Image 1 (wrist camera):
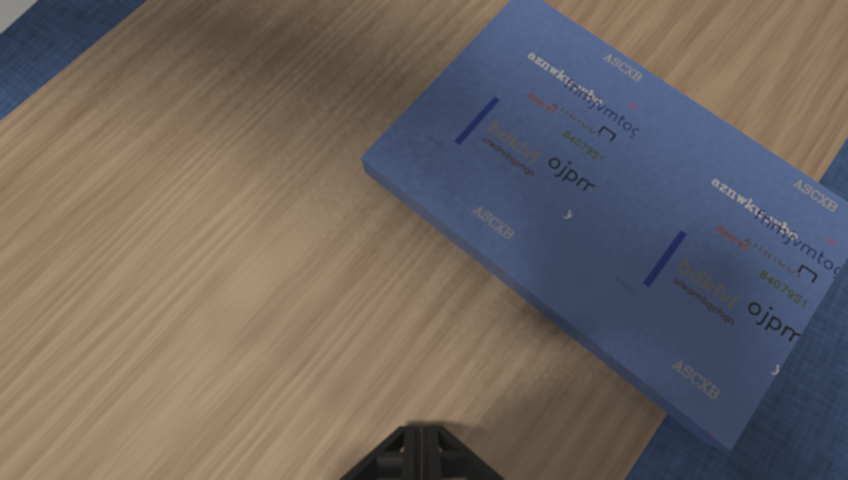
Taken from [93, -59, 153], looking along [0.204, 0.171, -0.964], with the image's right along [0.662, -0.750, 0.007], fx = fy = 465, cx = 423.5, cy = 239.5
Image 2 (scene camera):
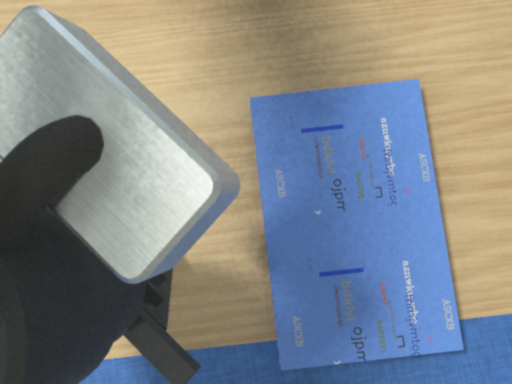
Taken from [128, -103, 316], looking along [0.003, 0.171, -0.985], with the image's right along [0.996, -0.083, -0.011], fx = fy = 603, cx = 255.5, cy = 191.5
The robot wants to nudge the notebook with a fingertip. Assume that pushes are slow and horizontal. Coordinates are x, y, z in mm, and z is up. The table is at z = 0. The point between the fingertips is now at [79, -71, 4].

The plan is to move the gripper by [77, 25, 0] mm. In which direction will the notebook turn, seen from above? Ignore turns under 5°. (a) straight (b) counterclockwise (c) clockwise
c
